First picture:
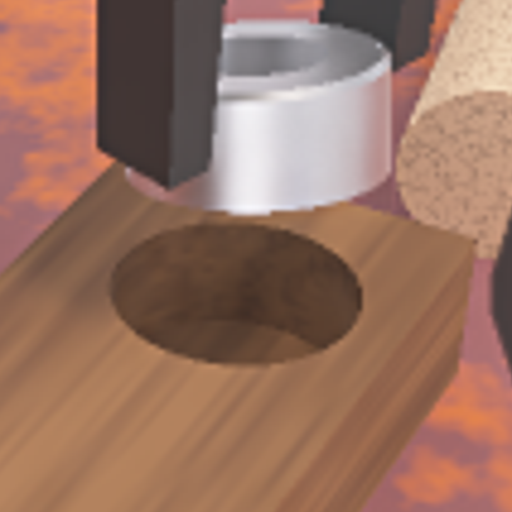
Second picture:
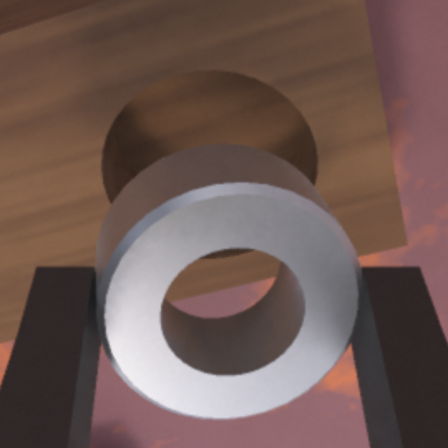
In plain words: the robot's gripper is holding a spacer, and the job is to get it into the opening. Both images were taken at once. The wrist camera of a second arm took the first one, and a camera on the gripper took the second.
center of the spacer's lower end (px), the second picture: [216, 261]
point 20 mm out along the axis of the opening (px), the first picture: [243, 163]
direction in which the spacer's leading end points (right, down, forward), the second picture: [-0.12, -0.51, 0.85]
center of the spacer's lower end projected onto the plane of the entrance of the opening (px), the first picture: [247, 293]
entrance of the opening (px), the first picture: [234, 290]
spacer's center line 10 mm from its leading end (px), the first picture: [256, 91]
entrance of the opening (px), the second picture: [209, 172]
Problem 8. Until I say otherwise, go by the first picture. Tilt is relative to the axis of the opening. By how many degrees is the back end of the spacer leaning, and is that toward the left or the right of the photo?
5°, toward the left.
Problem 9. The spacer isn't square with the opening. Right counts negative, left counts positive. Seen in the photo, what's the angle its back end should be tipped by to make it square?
-5°
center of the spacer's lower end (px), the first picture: [257, 167]
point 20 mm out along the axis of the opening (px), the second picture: [210, 253]
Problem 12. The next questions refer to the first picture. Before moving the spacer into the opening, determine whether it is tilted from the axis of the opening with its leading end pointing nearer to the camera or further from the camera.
nearer
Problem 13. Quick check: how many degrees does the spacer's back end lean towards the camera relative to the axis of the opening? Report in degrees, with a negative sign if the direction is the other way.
-13
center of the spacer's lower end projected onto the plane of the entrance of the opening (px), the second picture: [214, 181]
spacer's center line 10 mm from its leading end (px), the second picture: [227, 296]
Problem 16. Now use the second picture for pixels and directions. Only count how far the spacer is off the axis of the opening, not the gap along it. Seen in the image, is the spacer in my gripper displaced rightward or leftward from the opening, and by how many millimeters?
Rightward, 0.8 mm
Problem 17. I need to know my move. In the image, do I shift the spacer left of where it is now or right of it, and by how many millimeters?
Left of it, 0.8 mm
